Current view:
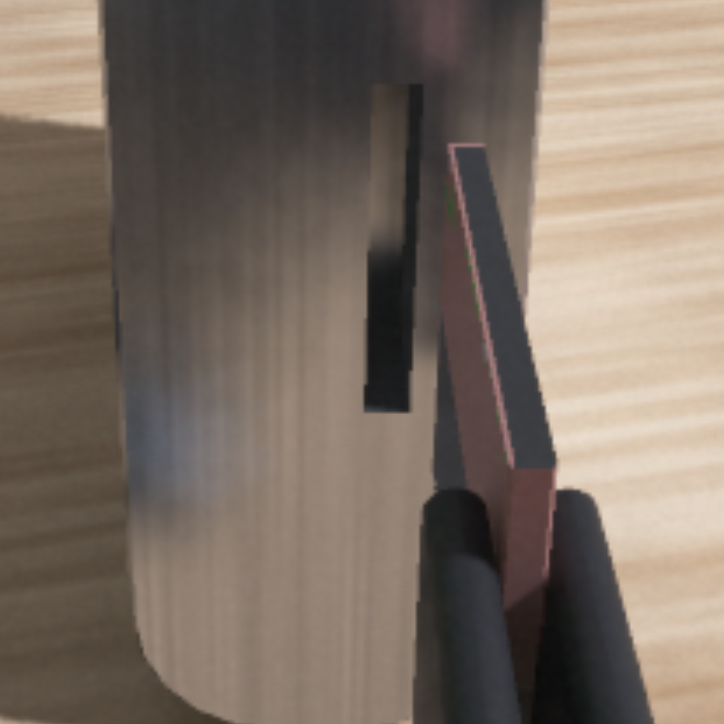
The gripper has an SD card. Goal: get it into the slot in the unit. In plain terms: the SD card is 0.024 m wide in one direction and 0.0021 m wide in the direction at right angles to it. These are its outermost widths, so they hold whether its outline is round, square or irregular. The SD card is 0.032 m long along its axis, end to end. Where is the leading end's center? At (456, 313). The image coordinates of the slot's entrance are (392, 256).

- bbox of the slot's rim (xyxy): [363, 83, 423, 413]
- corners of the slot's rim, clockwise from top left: (372, 83), (423, 83), (410, 413), (363, 413)
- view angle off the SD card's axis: 31.7°
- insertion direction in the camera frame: [0.00, -0.44, 0.90]
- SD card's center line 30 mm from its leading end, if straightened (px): (510, 649)
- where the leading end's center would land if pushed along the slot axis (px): (447, 262)

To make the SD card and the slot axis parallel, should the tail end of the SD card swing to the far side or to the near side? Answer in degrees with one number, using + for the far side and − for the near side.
0.0

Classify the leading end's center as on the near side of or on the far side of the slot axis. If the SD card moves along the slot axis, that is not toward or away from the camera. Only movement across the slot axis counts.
far side

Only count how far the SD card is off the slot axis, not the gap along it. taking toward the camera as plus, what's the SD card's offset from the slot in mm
-1 mm
